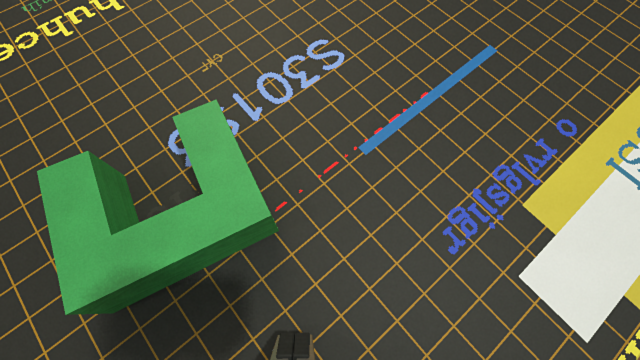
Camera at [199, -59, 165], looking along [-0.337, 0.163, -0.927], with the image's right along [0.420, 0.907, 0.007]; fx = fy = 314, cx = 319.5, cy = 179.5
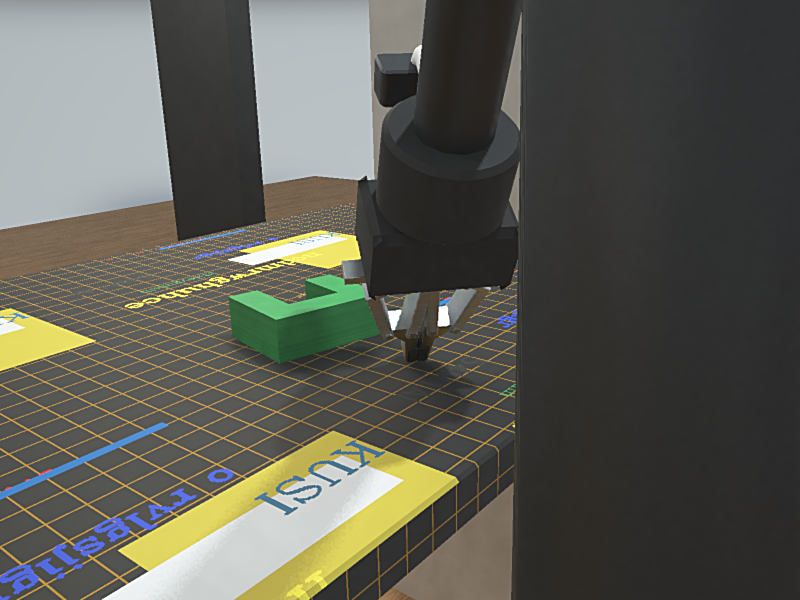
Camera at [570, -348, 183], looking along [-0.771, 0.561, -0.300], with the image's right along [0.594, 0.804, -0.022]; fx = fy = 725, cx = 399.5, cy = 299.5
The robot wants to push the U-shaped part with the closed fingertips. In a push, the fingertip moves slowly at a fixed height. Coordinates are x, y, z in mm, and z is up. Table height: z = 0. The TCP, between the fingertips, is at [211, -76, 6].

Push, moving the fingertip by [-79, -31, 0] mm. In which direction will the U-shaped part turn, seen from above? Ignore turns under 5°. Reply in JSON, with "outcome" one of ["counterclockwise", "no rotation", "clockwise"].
{"outcome": "no rotation"}

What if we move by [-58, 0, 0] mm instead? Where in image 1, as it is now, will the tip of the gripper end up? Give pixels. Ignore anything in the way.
[250, 232]
